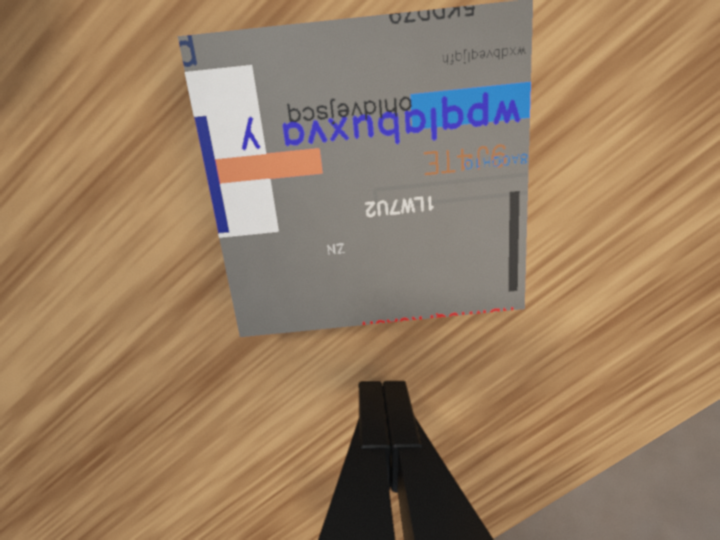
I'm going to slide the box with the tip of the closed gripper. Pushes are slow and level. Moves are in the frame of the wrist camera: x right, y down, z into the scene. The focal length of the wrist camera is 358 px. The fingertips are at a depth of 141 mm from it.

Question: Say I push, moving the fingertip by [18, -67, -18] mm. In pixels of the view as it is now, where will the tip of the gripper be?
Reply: [438, 224]

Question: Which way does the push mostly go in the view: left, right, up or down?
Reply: up

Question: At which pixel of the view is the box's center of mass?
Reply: [367, 185]

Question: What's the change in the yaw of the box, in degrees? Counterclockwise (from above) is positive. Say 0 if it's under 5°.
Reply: 19

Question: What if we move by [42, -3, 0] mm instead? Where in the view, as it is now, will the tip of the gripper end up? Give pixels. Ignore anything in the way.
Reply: [489, 391]

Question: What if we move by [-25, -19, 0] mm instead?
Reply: [318, 351]
